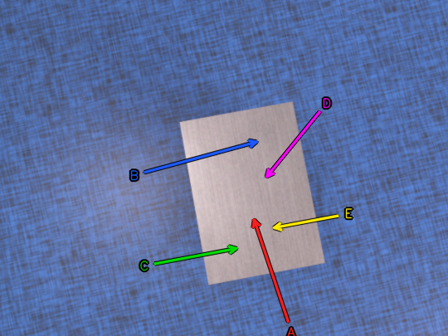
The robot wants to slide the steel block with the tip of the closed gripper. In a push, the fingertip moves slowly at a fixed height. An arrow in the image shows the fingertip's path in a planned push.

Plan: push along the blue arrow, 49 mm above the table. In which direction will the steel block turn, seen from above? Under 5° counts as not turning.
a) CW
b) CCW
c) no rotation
a
